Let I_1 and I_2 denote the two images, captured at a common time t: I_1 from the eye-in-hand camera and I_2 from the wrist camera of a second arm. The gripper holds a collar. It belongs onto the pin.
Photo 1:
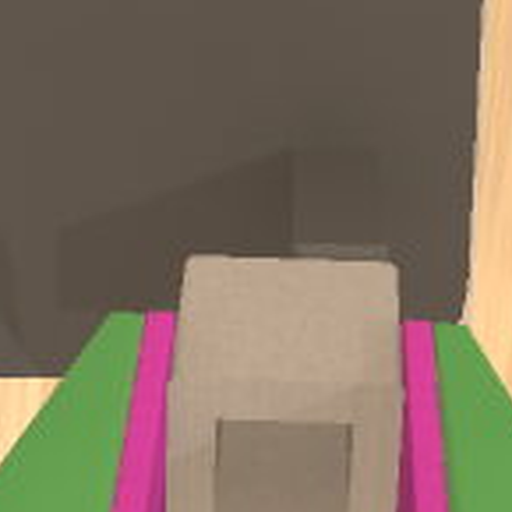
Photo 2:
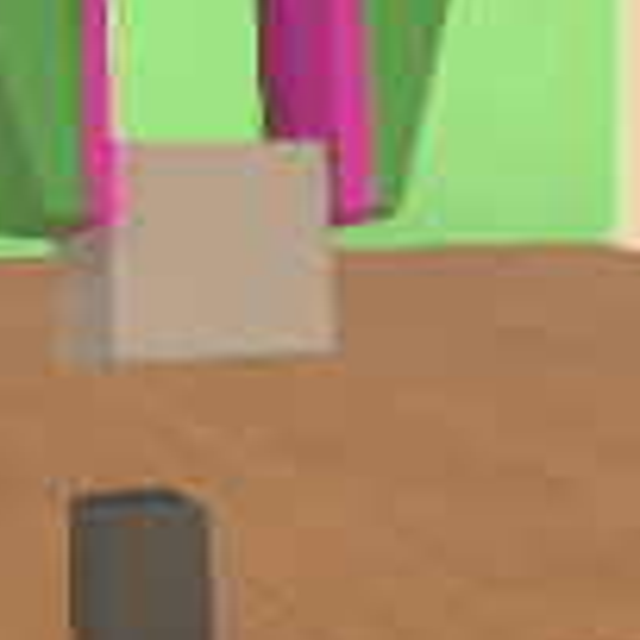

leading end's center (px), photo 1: x=288, y=346
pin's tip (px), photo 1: x=339, y=293
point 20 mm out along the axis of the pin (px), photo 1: x=344, y=420
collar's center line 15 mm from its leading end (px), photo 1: x=282, y=476
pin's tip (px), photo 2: x=138, y=497
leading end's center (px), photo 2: x=193, y=361
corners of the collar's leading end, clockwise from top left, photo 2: x=54, y=368, x=115, y=363, x=339, y=354, x=261, y=359
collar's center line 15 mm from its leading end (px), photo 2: x=184, y=156
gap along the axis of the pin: 0.98 cm
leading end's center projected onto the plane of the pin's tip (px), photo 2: x=195, y=494
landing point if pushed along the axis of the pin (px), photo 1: x=289, y=288
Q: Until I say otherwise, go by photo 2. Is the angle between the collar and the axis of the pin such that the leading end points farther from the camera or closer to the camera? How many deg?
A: closer, 7°
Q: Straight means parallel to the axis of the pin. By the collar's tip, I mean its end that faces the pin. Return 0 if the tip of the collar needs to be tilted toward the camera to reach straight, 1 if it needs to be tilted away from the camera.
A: 1
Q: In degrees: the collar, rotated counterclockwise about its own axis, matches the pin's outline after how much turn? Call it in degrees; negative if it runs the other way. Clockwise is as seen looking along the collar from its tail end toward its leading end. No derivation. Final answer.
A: +1
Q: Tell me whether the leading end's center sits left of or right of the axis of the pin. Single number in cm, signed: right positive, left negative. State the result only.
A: +0.42
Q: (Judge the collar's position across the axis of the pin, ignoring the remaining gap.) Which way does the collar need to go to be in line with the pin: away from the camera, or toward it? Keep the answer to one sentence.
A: It needs to go toward the camera.
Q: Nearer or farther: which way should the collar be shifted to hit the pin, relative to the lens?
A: Nearer
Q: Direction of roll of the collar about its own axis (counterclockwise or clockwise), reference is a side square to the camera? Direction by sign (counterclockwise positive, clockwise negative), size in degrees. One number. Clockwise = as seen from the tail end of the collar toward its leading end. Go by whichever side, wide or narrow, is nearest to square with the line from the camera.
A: +18
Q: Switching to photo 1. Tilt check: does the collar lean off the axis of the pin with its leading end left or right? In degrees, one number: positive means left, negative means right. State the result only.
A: -1
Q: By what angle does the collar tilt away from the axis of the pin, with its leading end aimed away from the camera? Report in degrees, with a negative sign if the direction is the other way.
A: -7
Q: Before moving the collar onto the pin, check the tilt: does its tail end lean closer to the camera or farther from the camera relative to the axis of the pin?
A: farther
